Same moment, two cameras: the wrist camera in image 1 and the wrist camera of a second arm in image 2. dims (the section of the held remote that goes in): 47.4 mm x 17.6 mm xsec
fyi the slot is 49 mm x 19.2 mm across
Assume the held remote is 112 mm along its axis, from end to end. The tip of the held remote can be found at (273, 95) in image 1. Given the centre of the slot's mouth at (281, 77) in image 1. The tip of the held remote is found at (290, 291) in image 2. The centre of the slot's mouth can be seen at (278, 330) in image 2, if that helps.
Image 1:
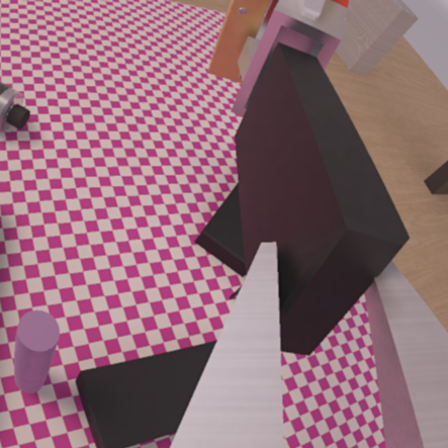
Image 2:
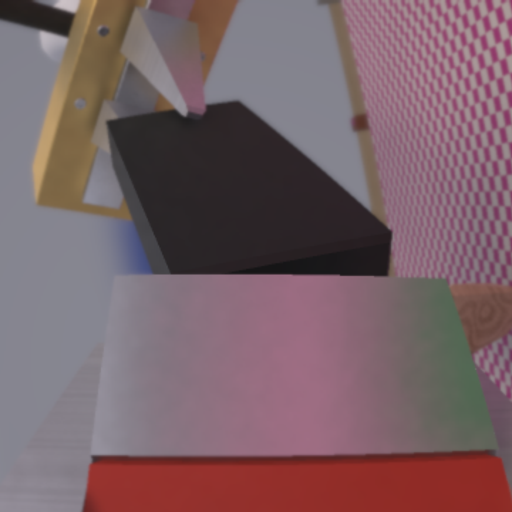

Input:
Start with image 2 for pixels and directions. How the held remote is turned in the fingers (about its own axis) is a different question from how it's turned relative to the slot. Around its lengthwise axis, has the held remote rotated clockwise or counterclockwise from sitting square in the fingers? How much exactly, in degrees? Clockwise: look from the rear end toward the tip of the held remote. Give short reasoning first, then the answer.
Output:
Across its tip, its midline runs from (184, 313) to (386, 272)
Square in the fingers, that would run from (189, 272) to (375, 309)
So it's rolled about 24° clockwise
Answer: Clockwise, 24 deg

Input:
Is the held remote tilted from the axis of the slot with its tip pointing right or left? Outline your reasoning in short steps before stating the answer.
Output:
Tip at (290, 291)
50 mm back along its center line: (223, 196)
If it were straight, that would be at (272, 155)
The difference has a component of 54.9 px left
At about 3.78 px/mm, that's 54.9 / 3.78 = 14.5 mm
Its rear end leans asin(14.5 / 50) = 17° that way, so its tip points right
Answer: Right

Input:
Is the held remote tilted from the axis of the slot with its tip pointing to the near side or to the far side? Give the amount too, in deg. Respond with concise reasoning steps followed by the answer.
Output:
Tip at (290, 291)
50 mm back along its center line: (223, 196)
If it were straight, that would be at (272, 155)
The difference has a component of 28.3 px to the far side
At about 3.06 px/mm, that's 28.3 / 3.06 = 9.2 mm
Its rear end leans asin(9.2 / 50) = 11° that way, so its tip points to the near side
Answer: Near side, 11 deg

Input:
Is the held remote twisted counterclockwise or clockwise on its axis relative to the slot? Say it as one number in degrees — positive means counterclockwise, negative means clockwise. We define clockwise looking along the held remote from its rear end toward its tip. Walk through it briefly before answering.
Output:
Across its tip, its midline runs from (184, 313) to (386, 272)
Matched to the slot, that would run from (184, 309) to (386, 276)
So it's rolled about 3° clockwise
Answer: -3
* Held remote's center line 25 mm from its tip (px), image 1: (280, 123)
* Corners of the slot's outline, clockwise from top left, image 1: (281, 25), (324, 44), (280, 124), (243, 108)
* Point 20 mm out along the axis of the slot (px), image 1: (271, 102)
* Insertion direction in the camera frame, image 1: [0.21, -0.80, 0.57]
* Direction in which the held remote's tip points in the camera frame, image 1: [-0.11, -0.71, 0.70]
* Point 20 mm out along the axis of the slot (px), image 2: (271, 260)
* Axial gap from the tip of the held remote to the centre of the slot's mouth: 10.5 mm
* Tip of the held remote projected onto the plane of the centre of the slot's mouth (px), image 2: (295, 330)
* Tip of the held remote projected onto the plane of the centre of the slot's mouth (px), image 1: (278, 83)

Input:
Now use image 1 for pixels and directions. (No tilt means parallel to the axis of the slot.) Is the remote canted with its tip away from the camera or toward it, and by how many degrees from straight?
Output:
Tip away from the camera, 14°

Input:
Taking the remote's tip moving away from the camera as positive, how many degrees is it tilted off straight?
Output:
14°
